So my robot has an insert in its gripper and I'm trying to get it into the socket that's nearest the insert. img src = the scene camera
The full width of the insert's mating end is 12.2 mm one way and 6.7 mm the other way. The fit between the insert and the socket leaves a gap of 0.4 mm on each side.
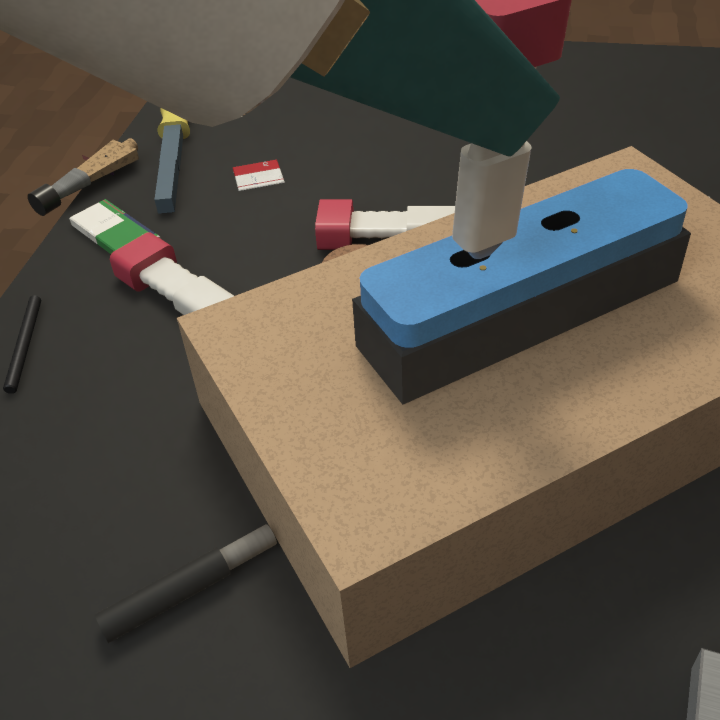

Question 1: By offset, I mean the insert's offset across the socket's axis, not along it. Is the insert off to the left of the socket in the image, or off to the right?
It's off to the right.
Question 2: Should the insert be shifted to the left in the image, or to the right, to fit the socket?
It should be shifted to the left.
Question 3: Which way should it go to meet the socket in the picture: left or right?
Left
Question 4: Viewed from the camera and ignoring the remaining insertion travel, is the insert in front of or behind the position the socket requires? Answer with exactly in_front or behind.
in_front
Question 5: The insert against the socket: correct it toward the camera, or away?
away
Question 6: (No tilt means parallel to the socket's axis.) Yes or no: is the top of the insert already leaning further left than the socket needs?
no
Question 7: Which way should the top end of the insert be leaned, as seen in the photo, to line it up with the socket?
Left
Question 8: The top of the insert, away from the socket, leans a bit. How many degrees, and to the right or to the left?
3° to the right
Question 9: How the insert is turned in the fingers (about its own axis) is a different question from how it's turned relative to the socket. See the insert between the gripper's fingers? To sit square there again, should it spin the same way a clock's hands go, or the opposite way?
It should spin the same way as a clock's hands, by 7°.
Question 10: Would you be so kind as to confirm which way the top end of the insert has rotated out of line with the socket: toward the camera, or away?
Toward
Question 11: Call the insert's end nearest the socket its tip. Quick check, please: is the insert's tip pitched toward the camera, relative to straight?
No
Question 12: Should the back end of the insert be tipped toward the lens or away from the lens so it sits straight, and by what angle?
Away from the lens, 2°
